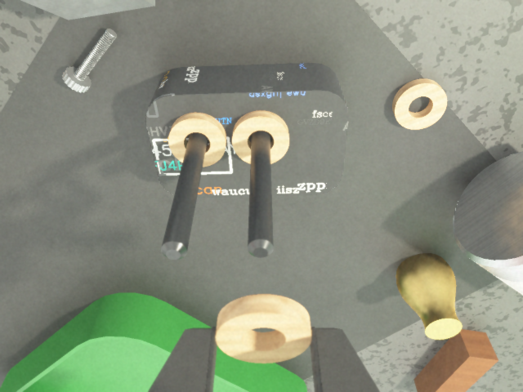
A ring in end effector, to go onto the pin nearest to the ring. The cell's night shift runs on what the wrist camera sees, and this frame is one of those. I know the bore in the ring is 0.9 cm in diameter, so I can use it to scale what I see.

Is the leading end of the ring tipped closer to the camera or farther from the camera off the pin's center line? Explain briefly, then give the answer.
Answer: If it were straight, the ring would be seen about 55° from end-on
It's seen about 58° from end-on
Its back end leans 58 - 55 = 3° farther from the camera, so its leading end points closer to the camera
Answer: closer
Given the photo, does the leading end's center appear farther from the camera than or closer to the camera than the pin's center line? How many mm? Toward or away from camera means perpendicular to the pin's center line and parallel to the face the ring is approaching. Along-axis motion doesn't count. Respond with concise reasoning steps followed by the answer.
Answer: Leading end at (263, 320), pin at (260, 252)
Gap along the axis ≈ 19.7 mm
Pushed straight on, it lands at (263, 252)
Its miss has a component of 0.7 px closer to the camera
Scale that way ≈ 2.85 px/mm
Offset = 0.7 / 2.85 = 0.2 mm
Answer: closer, 0.2 mm
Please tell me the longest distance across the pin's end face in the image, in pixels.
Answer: 15 px
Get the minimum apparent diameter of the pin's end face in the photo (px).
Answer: 10 px
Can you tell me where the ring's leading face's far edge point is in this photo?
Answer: (263, 344)
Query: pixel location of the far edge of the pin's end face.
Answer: (260, 257)
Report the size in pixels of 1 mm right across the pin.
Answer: 4.1
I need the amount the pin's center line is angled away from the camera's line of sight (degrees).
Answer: 46 degrees
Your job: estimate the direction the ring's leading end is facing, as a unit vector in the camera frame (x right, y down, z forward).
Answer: [0.00, -0.66, 0.75]
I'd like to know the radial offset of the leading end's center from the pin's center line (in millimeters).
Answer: 0.7 mm
